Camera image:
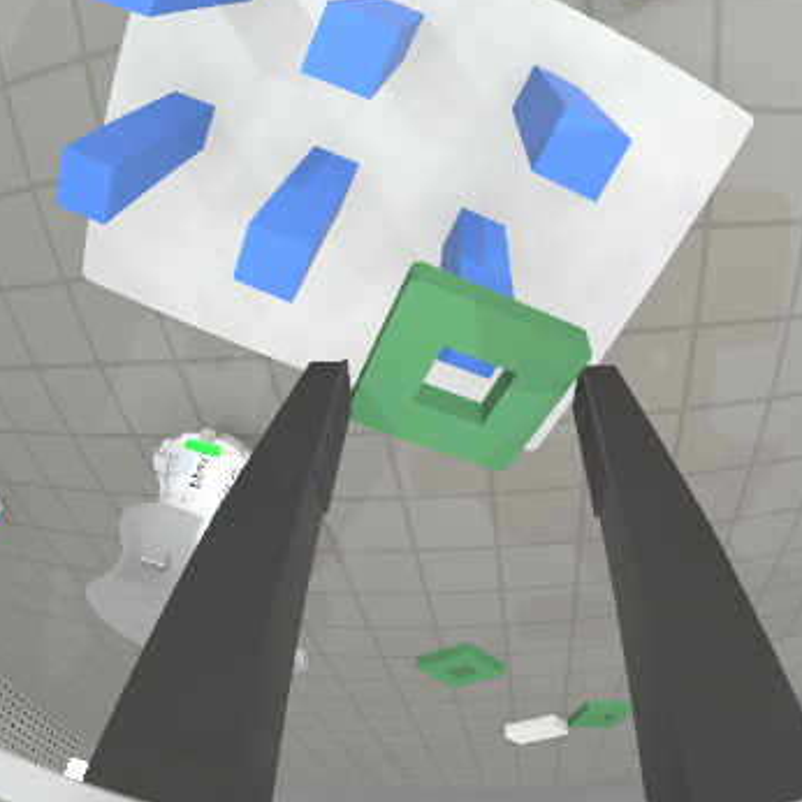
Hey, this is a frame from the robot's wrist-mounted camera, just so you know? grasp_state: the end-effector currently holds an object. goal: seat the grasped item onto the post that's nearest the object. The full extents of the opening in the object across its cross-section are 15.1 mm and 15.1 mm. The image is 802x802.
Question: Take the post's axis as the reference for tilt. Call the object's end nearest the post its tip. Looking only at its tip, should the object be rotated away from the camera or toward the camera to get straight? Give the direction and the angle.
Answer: Away from the camera, 2°
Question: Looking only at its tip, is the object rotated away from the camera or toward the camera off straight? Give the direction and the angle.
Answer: Toward the camera, 2°
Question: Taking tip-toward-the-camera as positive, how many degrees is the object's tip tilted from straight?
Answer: 2 degrees
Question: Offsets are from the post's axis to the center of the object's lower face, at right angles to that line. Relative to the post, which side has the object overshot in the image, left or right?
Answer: Left
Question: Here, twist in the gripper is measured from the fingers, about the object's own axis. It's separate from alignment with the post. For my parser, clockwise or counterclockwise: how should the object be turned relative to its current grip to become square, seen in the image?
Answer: counterclockwise
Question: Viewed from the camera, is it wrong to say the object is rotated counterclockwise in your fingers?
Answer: Yes
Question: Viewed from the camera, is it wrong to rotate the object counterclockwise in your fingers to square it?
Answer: No
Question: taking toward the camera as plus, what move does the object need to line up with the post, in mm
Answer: +4.3 mm
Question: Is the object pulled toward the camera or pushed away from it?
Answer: pushed
